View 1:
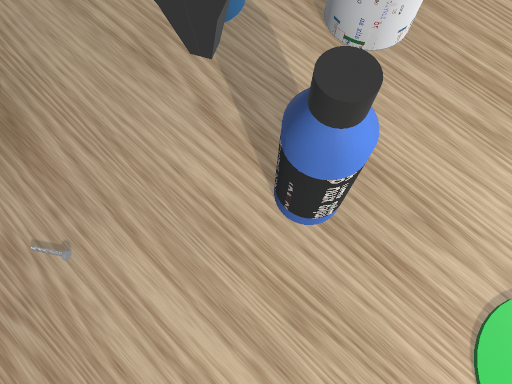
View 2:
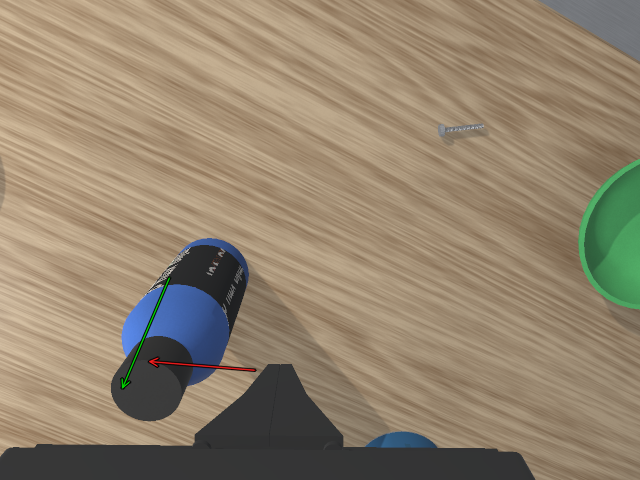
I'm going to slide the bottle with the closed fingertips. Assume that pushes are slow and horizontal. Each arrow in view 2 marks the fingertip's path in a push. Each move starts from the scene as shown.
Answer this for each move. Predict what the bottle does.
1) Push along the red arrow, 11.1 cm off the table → It starts to tip over.
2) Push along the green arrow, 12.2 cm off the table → It starts to tip over.
